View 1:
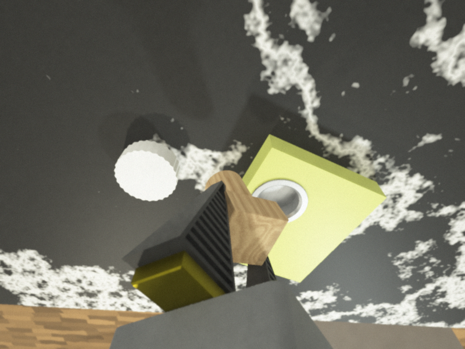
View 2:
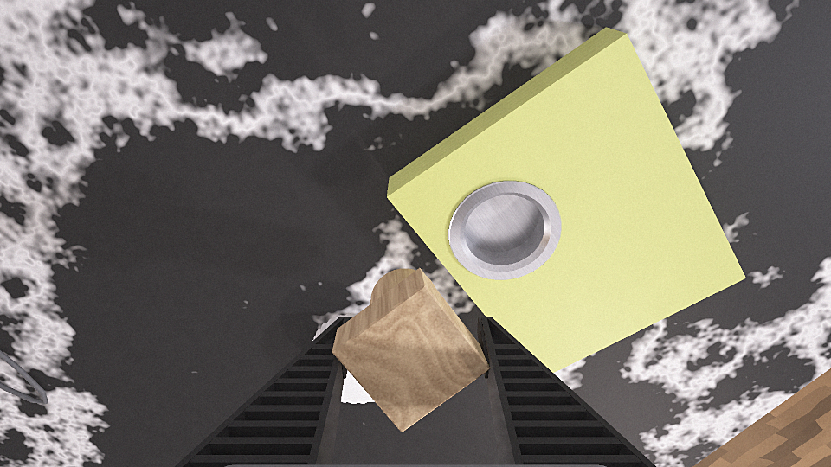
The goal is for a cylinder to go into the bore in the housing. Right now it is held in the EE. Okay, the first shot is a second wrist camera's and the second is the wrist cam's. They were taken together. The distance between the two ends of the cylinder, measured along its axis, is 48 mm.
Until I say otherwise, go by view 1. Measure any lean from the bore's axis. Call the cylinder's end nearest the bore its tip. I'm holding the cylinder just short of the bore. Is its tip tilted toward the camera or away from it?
Away from the camera.

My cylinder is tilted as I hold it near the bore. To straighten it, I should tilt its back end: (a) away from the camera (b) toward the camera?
a

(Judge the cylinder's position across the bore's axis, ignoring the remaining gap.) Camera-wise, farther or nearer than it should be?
Nearer

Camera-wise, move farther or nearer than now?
Farther

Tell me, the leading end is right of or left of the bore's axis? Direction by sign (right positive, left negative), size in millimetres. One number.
-34.5

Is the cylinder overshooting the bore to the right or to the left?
left

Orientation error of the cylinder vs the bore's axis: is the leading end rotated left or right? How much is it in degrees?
17° left

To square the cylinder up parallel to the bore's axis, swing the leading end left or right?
Right
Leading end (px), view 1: (224, 187)
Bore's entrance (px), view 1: (278, 203)
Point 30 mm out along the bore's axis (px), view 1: (284, 236)
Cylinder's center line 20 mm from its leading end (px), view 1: (233, 206)
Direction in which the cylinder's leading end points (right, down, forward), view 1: [-0.28, -0.48, 0.83]
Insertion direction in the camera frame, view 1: [0.02, -0.57, 0.82]
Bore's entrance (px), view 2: (505, 233)
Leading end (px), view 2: (404, 300)
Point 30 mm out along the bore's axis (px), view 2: (521, 281)
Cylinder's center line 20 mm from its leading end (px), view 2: (407, 321)
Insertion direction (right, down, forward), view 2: [0.00, -0.48, 0.88]
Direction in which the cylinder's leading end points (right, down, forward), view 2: [-0.07, -0.20, 0.98]
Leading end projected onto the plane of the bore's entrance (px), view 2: (404, 285)
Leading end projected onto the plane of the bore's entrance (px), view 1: (224, 178)

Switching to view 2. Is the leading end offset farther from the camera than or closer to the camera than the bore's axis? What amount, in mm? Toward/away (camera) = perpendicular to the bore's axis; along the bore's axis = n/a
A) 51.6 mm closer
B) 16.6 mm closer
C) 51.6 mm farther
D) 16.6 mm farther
D

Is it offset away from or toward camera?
Away

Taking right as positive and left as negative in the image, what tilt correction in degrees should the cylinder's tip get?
6°

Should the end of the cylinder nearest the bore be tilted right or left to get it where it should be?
right
